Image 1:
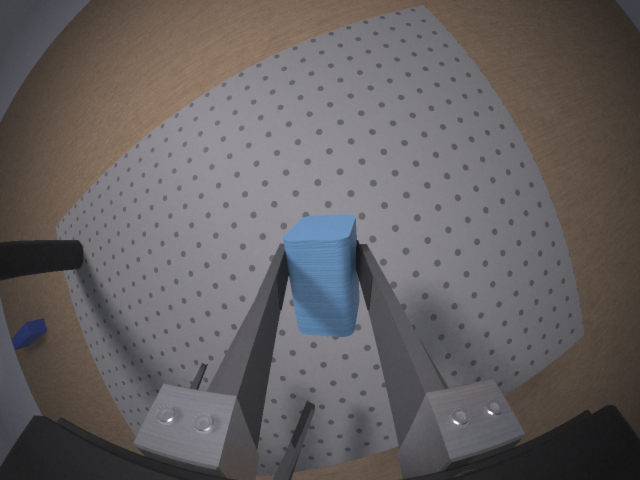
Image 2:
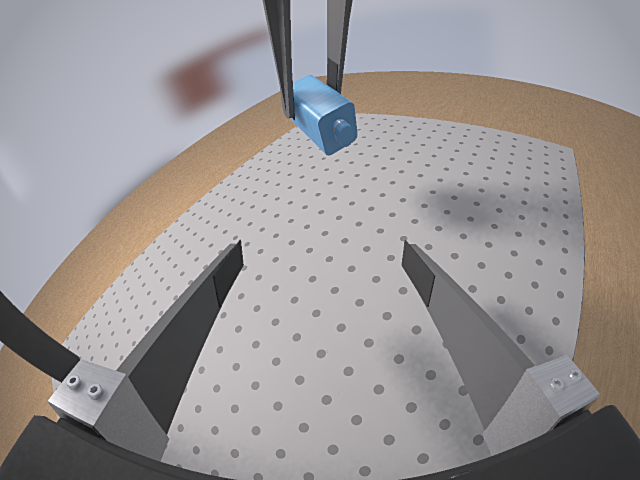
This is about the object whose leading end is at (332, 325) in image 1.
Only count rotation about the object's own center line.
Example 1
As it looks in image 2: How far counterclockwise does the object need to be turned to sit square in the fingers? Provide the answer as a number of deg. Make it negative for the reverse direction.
-13

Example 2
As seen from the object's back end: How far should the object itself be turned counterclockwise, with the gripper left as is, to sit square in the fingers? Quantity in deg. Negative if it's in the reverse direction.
+13
